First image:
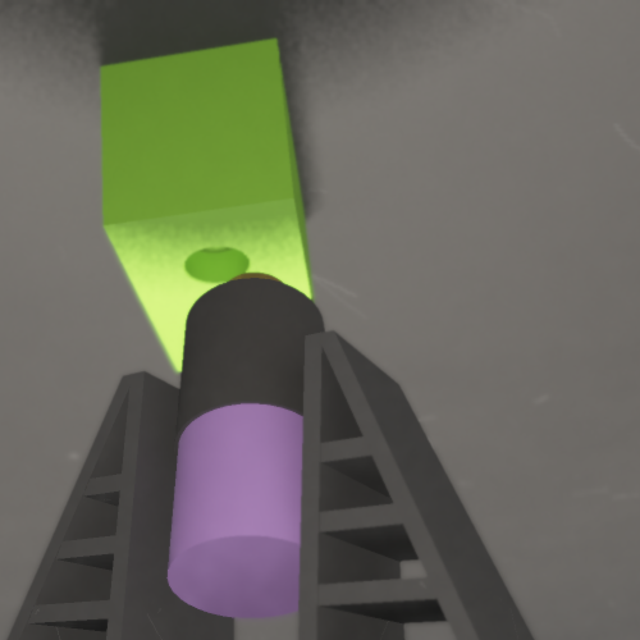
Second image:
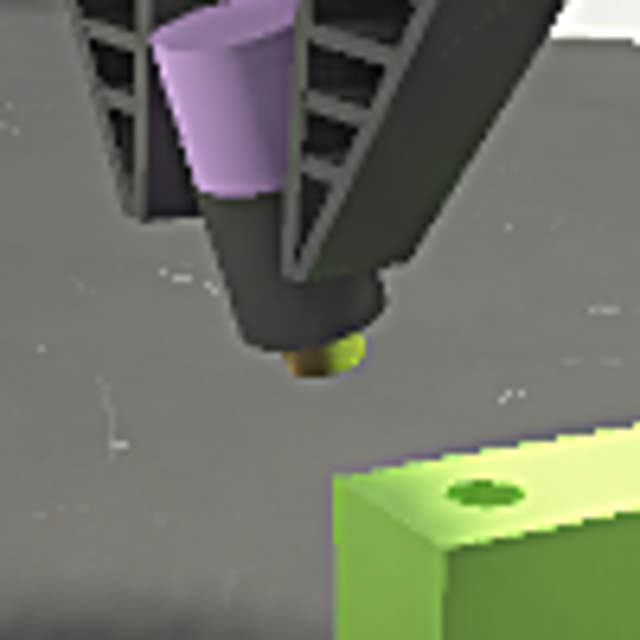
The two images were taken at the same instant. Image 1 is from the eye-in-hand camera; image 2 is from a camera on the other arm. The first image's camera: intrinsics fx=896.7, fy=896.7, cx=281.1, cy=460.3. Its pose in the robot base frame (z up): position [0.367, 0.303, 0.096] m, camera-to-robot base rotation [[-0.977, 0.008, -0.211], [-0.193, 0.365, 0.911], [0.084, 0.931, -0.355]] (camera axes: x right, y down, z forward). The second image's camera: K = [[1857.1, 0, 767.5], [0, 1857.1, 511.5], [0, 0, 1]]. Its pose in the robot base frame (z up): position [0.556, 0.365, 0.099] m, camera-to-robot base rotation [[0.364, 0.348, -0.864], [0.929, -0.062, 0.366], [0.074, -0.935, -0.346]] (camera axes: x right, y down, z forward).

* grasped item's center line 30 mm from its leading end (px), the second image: (254, 111)
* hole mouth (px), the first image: (217, 266)
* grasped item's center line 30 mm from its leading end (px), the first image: (251, 498)
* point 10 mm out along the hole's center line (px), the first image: (221, 325)
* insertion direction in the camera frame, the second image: [-0.07, 0.94, 0.35]

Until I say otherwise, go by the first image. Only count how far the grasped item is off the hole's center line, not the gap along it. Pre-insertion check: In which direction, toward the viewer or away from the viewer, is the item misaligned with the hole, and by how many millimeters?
Toward the viewer, 17.9 mm

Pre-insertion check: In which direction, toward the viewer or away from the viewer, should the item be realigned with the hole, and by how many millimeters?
Away from the viewer, 17.9 mm
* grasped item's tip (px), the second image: (326, 359)
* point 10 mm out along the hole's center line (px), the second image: (487, 413)
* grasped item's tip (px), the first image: (255, 299)
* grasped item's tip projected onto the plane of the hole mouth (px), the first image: (245, 186)

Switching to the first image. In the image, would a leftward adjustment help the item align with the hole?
Yes

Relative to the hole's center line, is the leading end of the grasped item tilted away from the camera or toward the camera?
away

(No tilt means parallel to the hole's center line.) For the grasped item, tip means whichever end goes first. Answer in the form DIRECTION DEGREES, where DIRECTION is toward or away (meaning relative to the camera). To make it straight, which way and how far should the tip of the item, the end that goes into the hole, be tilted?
toward 16.6
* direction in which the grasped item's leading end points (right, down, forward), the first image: [0.00, -0.79, 0.61]
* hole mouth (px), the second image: (485, 492)
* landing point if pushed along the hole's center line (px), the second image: (328, 498)

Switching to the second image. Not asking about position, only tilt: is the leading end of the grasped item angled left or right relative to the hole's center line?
right

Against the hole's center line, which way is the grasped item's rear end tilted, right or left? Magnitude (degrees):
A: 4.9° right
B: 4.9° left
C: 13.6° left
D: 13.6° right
C

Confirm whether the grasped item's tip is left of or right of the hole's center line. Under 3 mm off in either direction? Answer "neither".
left
